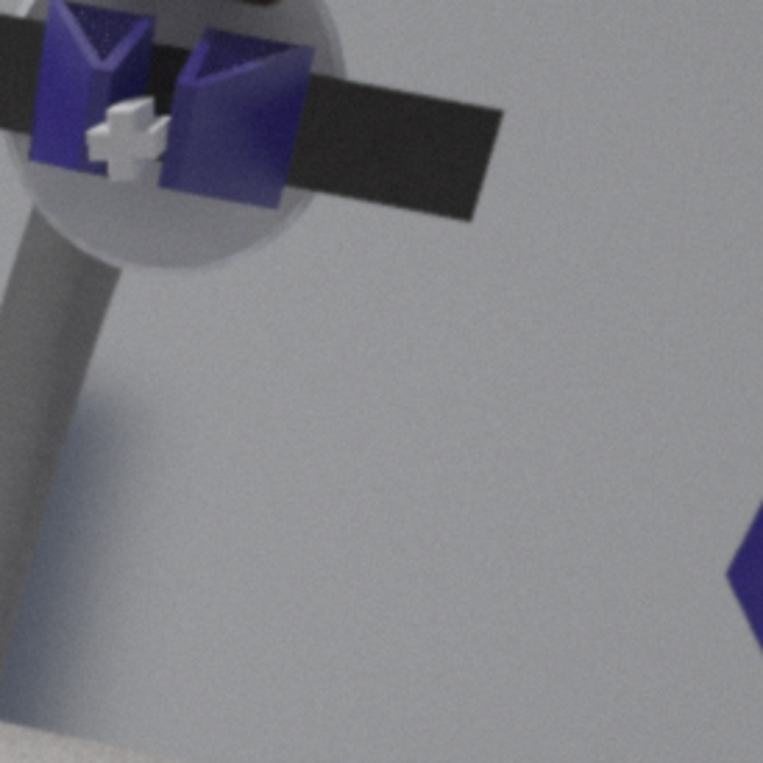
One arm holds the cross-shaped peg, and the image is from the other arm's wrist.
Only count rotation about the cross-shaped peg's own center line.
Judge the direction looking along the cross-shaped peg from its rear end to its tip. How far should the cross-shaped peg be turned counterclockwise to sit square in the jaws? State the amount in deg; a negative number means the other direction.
11.7
